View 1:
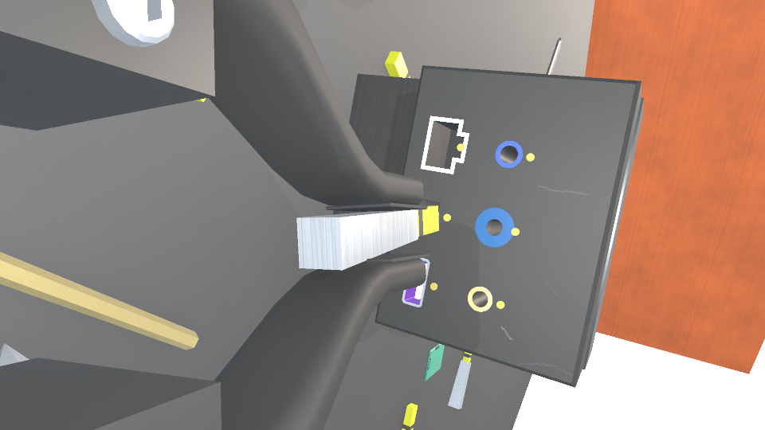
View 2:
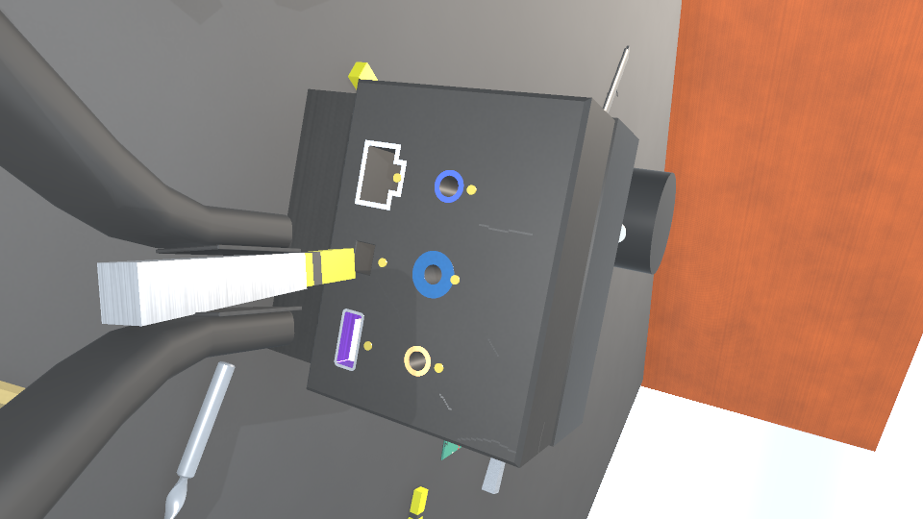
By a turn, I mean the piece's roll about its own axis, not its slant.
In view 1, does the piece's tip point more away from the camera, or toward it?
Away
